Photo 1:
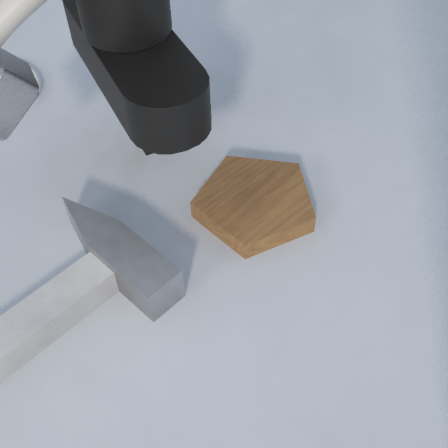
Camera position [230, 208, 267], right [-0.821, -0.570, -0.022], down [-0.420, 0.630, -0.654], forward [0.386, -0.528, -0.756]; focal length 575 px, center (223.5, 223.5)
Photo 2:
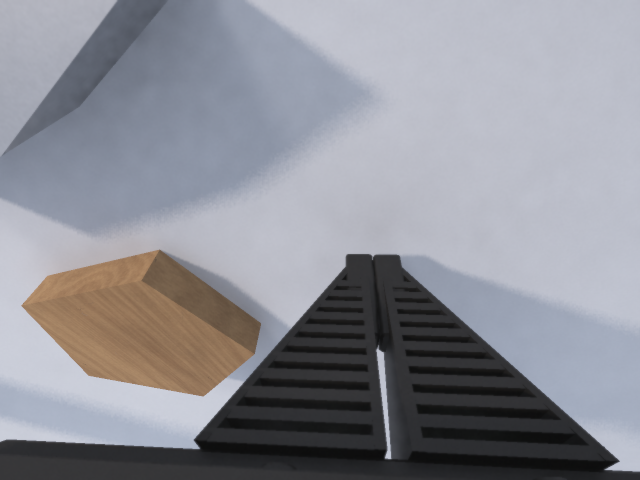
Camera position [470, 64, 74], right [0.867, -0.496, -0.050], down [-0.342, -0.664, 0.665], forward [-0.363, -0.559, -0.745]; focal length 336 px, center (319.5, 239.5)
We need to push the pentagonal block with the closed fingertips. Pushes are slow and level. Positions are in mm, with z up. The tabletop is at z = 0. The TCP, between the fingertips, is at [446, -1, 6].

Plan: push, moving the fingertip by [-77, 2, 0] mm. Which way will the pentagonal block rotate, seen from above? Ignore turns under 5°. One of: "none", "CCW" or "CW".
none

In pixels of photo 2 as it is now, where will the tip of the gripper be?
[174, 326]
